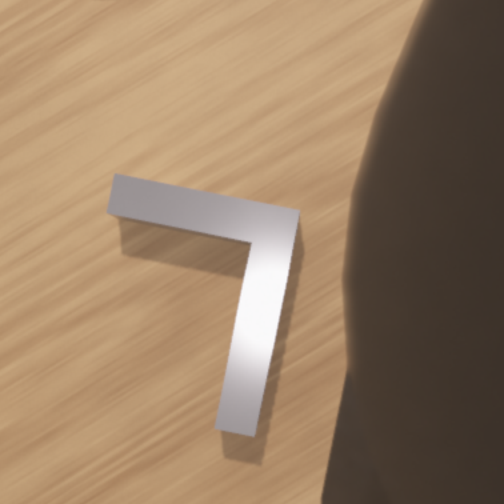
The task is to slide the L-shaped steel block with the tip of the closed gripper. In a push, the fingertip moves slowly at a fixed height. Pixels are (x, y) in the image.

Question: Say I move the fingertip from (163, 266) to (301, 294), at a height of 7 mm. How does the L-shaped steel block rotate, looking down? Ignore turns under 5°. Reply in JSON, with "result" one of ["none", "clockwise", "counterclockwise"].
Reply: {"result": "none"}

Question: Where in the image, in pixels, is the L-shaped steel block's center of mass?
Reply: (230, 276)

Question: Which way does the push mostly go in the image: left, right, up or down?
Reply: right
